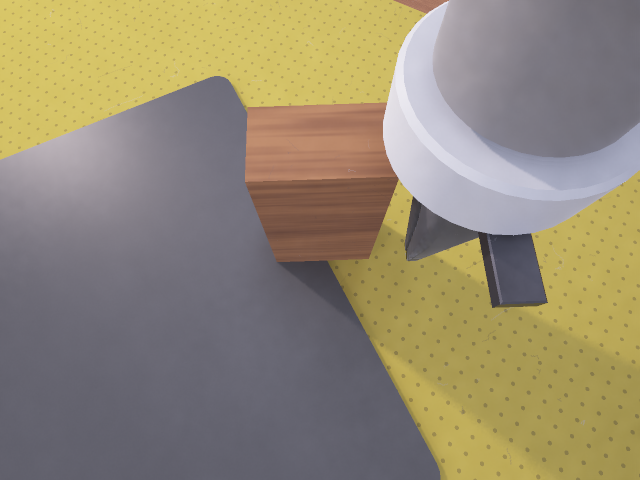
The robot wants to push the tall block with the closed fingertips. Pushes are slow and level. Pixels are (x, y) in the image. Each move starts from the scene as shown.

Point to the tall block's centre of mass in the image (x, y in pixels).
[321, 199]

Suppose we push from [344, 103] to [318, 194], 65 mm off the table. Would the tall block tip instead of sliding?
Yes.

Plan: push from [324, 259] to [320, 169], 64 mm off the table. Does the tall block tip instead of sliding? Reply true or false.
true
